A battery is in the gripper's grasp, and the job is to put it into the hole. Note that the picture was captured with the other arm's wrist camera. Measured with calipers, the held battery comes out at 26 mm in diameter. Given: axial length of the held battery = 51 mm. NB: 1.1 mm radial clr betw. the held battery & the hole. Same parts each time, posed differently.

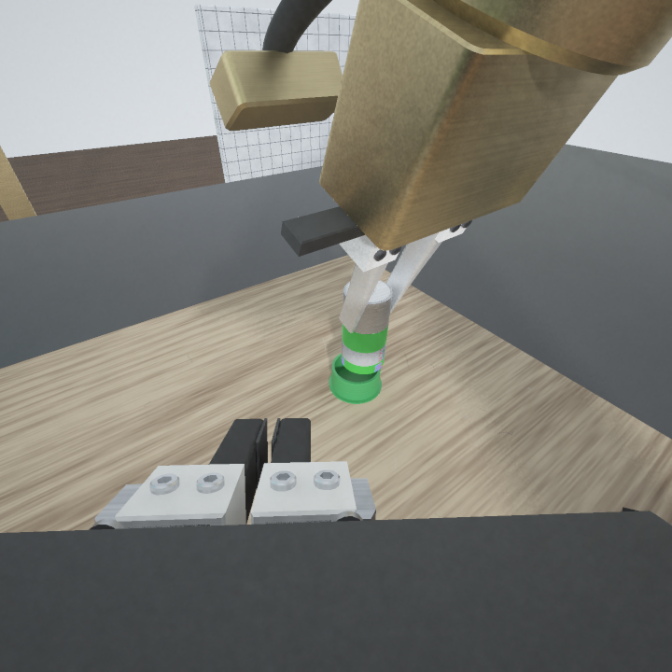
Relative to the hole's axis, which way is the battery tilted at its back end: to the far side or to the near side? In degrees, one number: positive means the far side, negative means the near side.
0
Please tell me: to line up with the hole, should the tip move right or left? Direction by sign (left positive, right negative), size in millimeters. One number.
3.5
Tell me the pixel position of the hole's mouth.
(356, 366)

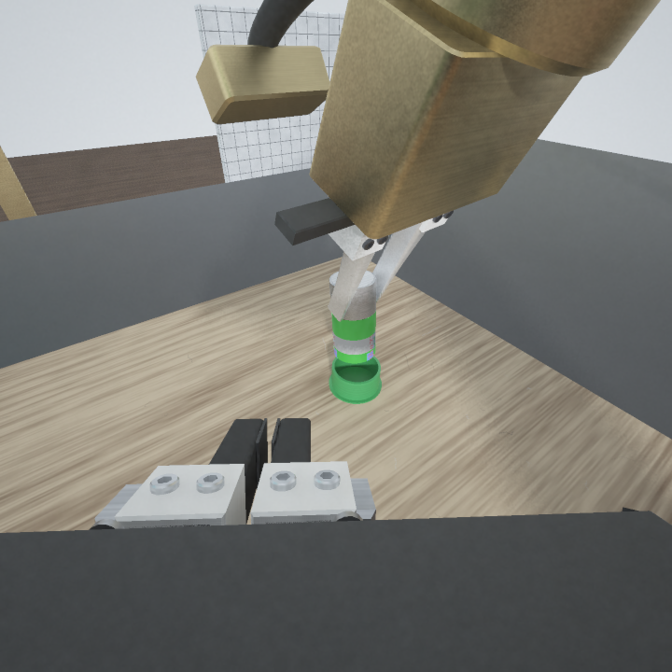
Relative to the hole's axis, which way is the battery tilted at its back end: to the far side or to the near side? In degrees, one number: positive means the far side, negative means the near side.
5
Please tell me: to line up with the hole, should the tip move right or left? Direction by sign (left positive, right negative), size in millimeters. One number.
-1.6
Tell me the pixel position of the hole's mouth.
(356, 366)

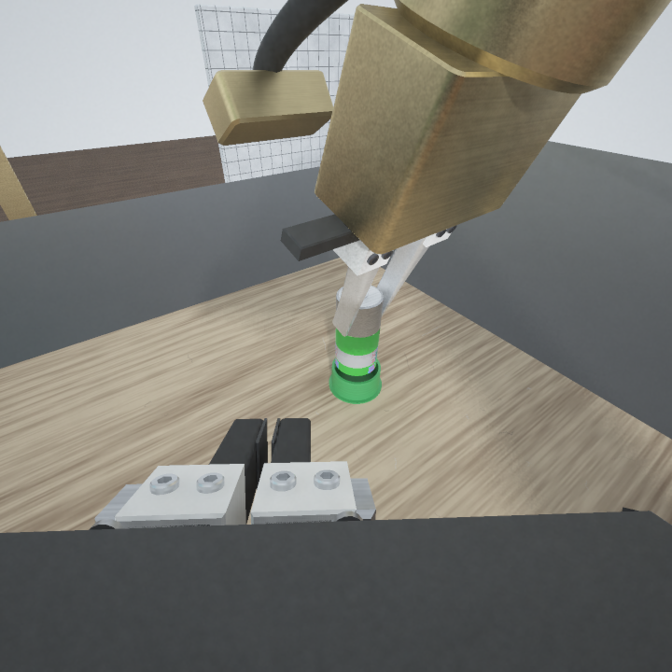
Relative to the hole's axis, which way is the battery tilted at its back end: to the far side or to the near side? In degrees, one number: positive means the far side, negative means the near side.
0
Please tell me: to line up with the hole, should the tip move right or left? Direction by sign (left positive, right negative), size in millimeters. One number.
-0.6
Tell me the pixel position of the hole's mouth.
(356, 366)

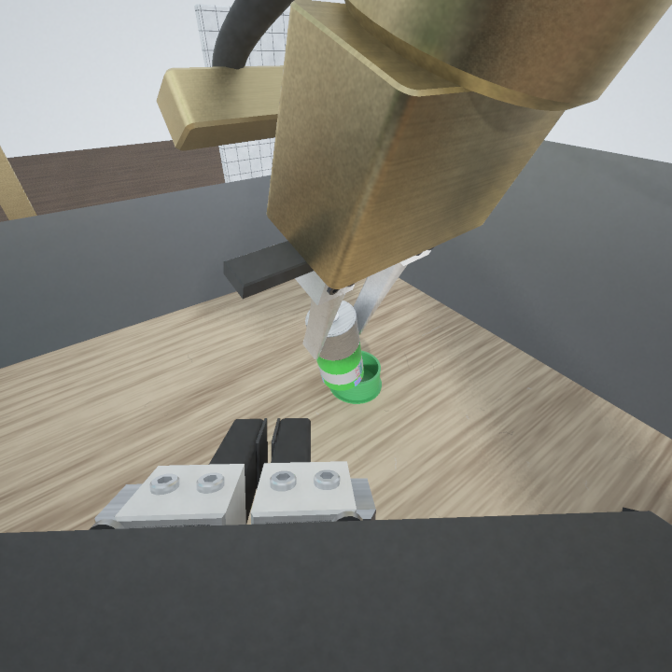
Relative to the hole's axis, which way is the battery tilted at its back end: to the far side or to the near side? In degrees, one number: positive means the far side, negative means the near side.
-11
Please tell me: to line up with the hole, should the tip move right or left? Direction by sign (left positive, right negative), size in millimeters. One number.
-8.4
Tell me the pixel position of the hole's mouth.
(356, 366)

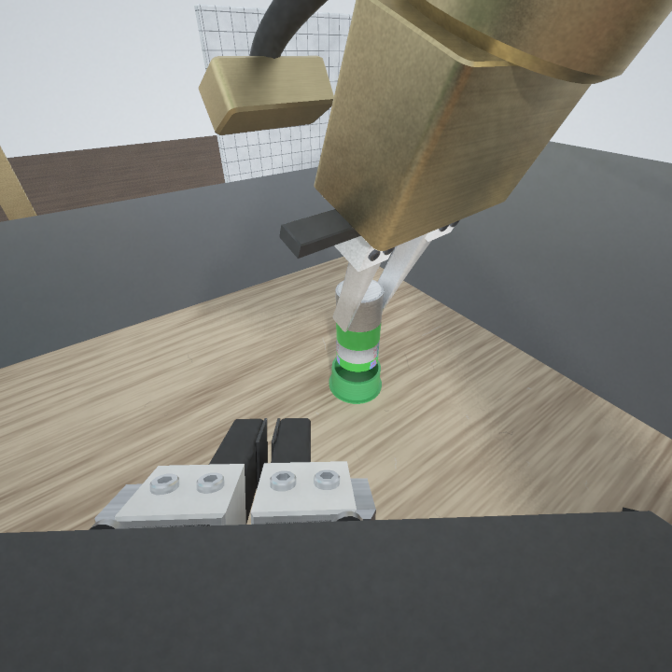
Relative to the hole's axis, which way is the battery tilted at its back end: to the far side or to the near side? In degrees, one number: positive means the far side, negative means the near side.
0
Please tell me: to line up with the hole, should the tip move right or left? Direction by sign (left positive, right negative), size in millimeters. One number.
0.3
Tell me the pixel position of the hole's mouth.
(356, 366)

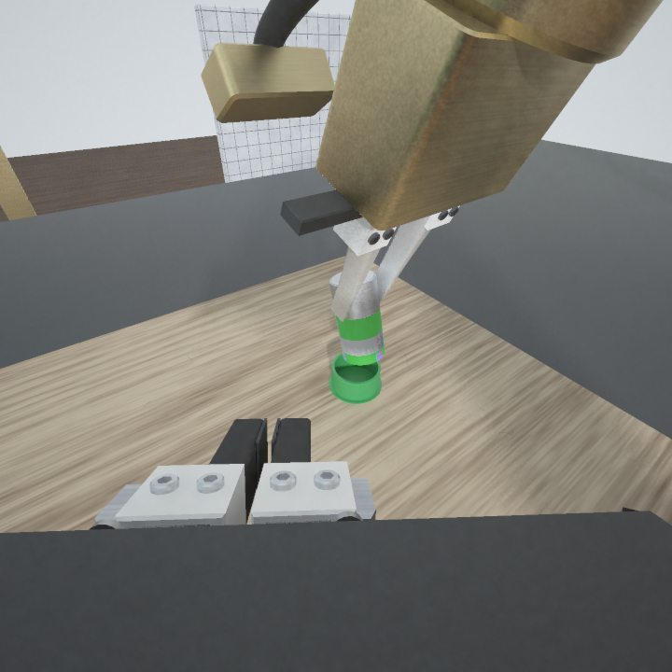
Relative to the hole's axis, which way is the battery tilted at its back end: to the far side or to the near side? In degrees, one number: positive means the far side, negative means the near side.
9
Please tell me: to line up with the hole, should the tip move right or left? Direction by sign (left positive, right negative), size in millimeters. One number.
4.2
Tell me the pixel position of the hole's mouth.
(356, 366)
